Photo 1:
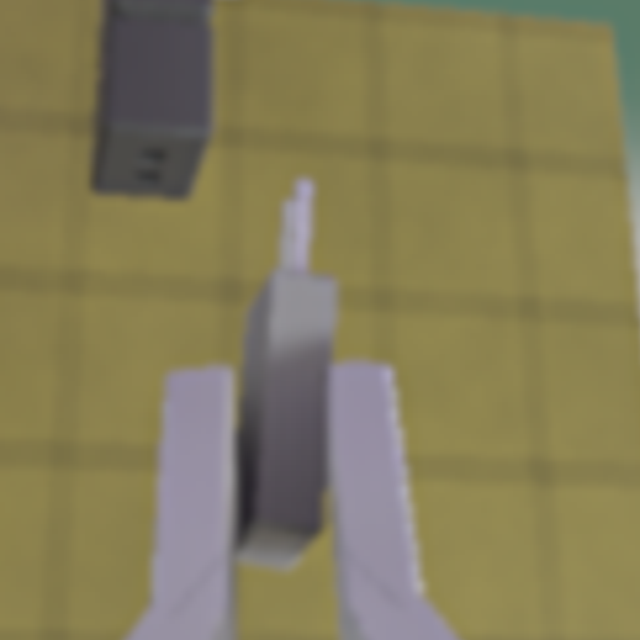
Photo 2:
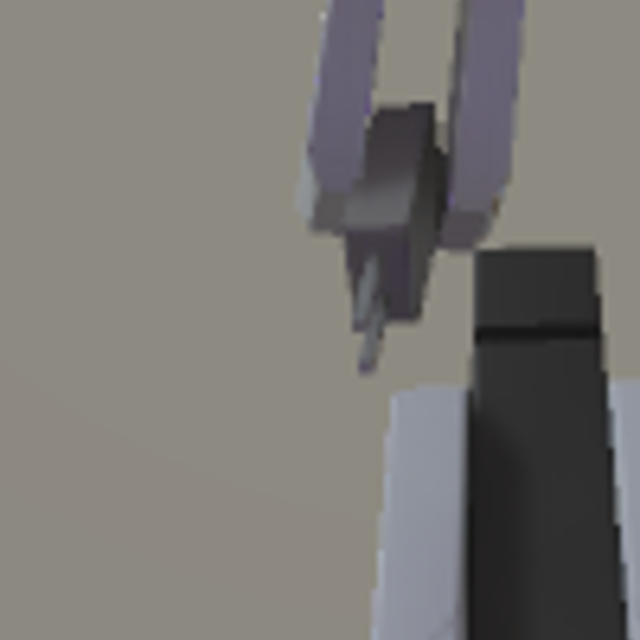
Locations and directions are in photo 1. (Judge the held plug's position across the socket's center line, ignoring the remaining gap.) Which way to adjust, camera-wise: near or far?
Near.

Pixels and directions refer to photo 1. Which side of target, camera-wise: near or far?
Far.

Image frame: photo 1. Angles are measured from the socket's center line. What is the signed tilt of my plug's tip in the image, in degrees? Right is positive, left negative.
5°

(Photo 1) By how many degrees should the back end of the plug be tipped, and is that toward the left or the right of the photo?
5°, toward the right.

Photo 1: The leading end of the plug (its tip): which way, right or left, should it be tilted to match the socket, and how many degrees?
Left, 5°

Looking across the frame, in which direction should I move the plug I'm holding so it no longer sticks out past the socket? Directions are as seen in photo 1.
To the left.

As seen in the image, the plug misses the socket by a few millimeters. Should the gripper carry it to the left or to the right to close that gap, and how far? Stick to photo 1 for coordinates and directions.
To the left, 9 mm

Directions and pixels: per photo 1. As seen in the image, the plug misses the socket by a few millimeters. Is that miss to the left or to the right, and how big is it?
To the right, 9 mm

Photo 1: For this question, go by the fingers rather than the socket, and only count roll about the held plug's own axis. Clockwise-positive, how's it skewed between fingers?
+16°

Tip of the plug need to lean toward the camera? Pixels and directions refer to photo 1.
Yes

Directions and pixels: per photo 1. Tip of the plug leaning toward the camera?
No

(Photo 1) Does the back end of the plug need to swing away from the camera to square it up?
Yes
